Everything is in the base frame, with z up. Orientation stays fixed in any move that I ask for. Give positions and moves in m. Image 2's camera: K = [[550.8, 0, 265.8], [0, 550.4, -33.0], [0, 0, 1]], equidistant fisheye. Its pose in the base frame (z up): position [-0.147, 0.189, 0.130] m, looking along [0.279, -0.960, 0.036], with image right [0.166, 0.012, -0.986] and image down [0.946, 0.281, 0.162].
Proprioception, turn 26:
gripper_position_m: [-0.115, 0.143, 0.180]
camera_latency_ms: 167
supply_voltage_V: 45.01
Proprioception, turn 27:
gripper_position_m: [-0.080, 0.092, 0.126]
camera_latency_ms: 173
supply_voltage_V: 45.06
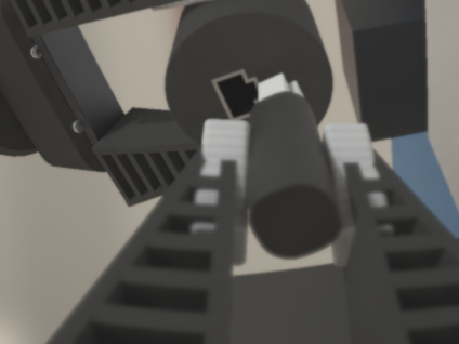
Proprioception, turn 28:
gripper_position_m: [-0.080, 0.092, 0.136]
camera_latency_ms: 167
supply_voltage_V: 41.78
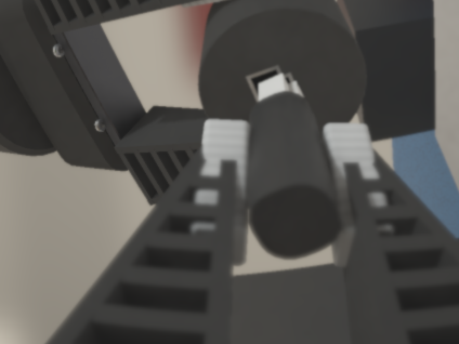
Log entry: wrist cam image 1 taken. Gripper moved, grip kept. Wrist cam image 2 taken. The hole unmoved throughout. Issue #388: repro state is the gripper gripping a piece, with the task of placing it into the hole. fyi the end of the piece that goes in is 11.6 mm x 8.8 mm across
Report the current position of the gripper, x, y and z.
[-0.080, 0.092, 0.136]
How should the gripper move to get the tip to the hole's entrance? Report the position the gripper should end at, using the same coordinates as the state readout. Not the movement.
[-0.078, 0.085, 0.138]
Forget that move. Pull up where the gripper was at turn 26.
[-0.115, 0.143, 0.180]
